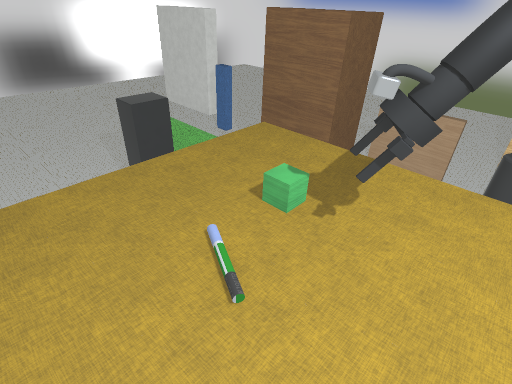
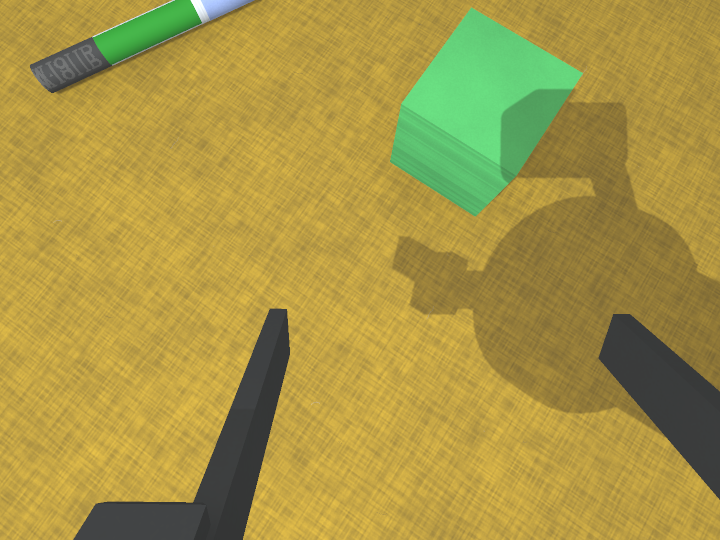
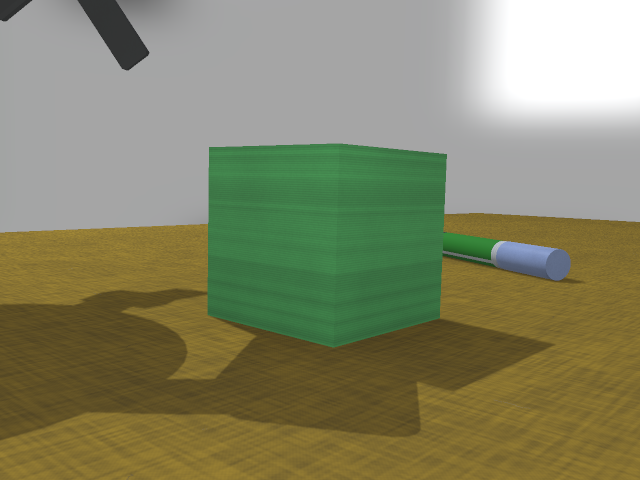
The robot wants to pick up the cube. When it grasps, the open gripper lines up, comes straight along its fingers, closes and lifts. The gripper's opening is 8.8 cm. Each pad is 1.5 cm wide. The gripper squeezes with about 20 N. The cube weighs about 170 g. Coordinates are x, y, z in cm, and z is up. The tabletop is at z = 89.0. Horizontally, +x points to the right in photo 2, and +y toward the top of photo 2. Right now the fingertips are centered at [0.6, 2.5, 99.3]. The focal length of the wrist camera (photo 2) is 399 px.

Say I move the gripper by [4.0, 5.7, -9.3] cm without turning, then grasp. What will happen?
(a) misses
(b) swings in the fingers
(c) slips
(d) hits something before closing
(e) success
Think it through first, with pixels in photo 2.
Open fingertips: [395, 224] and [560, 227]
Their height above the table: 1.0 cm
Way in: clear.
Between the pads: nothing. They close 0.3 cm to the side of it.
Answer: a
